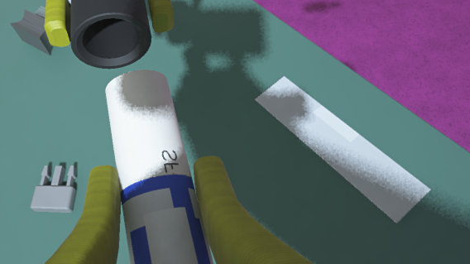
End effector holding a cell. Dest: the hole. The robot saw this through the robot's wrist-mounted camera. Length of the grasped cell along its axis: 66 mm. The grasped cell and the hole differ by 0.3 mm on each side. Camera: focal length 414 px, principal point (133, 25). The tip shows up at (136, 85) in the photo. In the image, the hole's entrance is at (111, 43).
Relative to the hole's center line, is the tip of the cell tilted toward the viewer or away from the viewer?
Toward
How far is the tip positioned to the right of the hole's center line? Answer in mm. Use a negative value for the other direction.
6
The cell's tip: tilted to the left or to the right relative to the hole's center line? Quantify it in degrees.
3° left
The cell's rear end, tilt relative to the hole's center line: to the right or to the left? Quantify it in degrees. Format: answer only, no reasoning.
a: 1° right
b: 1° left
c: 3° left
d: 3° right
d
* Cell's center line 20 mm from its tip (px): (149, 151)
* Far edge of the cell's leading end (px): (137, 100)
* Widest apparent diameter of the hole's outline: 58 px
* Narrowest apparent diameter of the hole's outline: 40 px
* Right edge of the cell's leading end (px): (167, 80)
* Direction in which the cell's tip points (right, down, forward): [-0.17, -0.78, 0.60]
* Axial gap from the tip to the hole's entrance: 19 mm
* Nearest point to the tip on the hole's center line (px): (115, 89)
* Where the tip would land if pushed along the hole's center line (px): (130, 40)
